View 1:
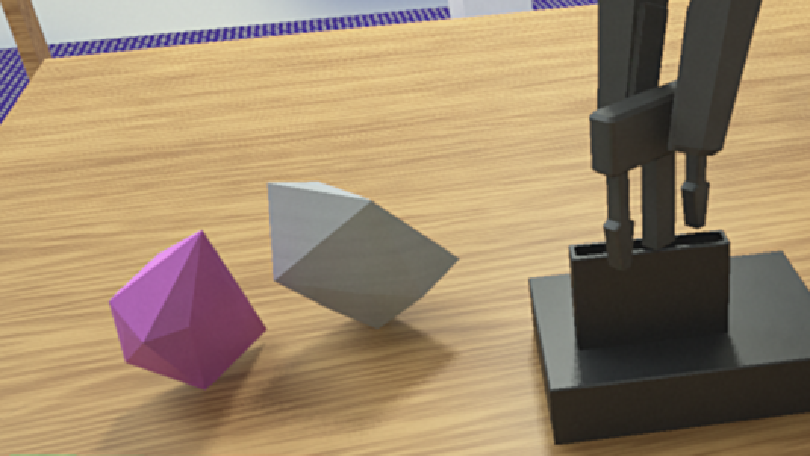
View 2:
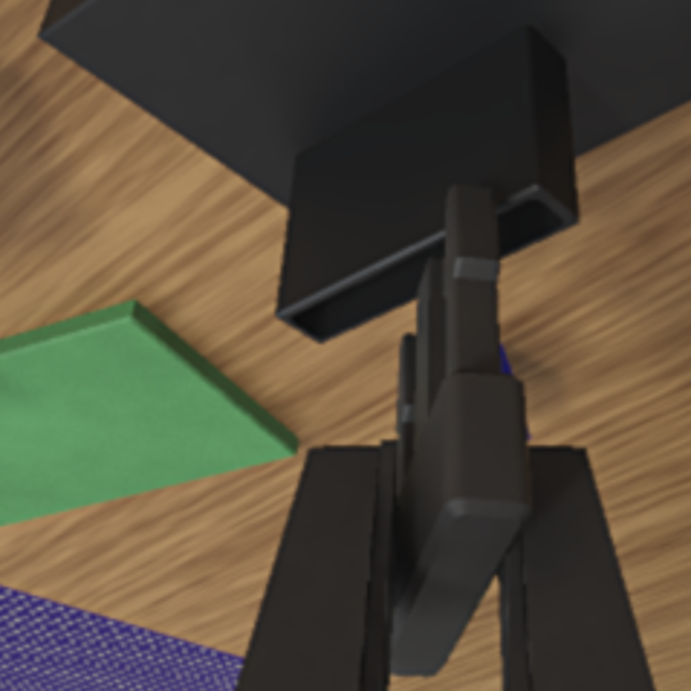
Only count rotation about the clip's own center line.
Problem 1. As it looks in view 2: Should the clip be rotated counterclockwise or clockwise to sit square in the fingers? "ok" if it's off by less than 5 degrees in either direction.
Counterclockwise
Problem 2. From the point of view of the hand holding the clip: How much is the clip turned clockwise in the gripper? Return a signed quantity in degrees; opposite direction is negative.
11.4
